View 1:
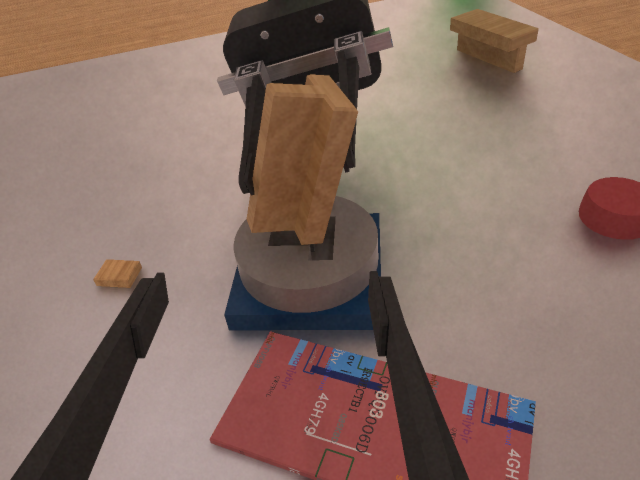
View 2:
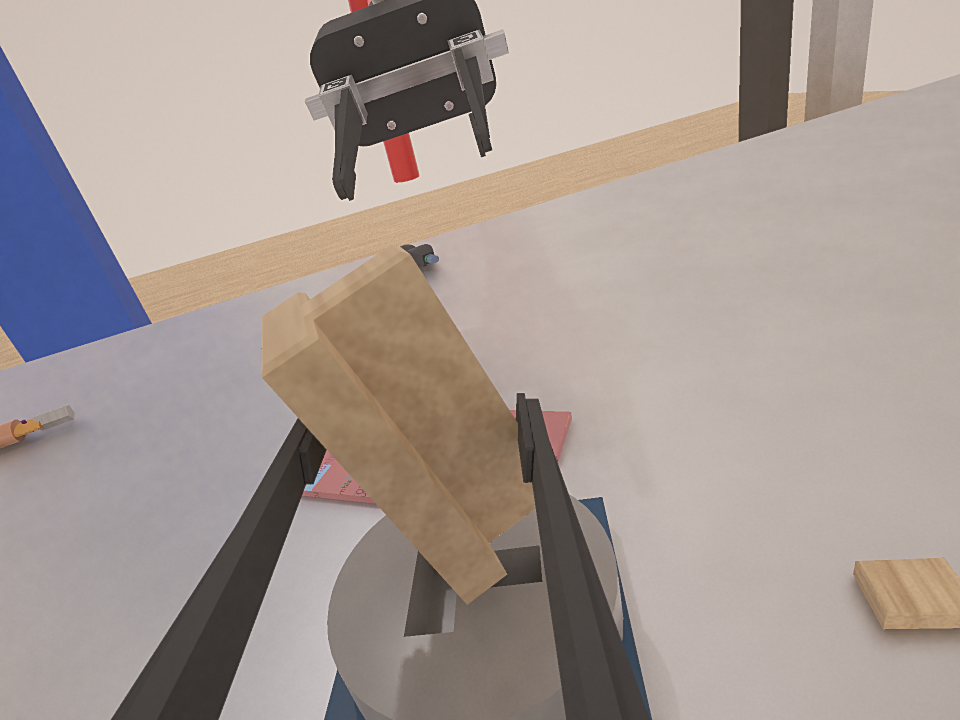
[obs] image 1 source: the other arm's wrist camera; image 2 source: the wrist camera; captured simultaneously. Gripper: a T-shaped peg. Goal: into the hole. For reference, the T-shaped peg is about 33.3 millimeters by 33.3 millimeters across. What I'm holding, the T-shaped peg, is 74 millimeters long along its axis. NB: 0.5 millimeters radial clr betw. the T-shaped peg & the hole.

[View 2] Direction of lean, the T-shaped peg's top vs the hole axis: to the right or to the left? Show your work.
Bottom at (501, 520)
50 mm back along its center line: (395, 379)
If it were straight, that would be at (458, 353)
The difference has a component of 67.1 px to the left
At about 4.67 px/mm, that's 67.1 / 4.67 = 14.4 mm
Its top leans asin(14.4 / 50) = 17° that way, so its bottom points to the right
=> left
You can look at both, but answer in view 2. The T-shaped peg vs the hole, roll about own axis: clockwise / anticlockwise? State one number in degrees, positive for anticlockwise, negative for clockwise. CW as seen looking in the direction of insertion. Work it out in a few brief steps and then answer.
Across its bottom, its midline runs from (452, 557) to (548, 484)
Matched to the hole, that would run from (449, 538) to (556, 501)
So it's rolled about 24° anticlockwise
=> 24
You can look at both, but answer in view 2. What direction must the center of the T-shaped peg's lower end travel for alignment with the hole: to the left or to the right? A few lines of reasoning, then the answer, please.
Bottom at (501, 520), hole at (476, 570)
Gap along the axis ≈ 12.2 mm
Pushed straight in, it lands at (509, 553)
Its miss has a component of 36.6 px to the right
Scale that way ≈ 3.77 px/mm
Offset = 36.6 / 3.77 = 9.7 mm
=> left
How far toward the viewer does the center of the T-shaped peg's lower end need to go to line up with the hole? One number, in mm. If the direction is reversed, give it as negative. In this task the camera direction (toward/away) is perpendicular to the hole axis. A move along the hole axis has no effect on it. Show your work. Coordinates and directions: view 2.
View 2: bottom at (501, 520), hole at (476, 570)
View 1: bottom at (280, 225), hole at (301, 237)
Let g be the gap along the axis, d the offset away from view 2's camera, and s the offset to the right in view 2
s ≈ 9.7 mm
In view 2 it looks 9.4 mm out along the axis: 0.67 g + 0.75 d - 0.03 s = 9.4
In view 1 it looks 7.5 mm out along the axis: 0.76 g - 0.65 d - 0.03 s = 7.5
Solving: g = 12.1 mm, d = 2.1 mm
=> 2.1
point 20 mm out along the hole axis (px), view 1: (297, 207)
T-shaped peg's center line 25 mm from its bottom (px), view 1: (289, 184)
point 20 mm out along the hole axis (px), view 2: (459, 515)
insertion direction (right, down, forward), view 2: [0.20, 0.86, 0.48]
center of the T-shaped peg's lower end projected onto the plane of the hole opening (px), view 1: (283, 243)
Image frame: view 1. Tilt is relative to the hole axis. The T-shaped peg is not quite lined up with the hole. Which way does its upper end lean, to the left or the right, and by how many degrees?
To the right, 17°
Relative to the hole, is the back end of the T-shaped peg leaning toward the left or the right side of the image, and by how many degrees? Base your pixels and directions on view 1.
Toward the right side, 17 degrees
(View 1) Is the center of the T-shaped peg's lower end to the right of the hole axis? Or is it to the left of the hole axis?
left
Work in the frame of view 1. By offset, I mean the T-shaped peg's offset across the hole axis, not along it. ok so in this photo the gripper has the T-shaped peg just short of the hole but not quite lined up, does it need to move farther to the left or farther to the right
farther to the right
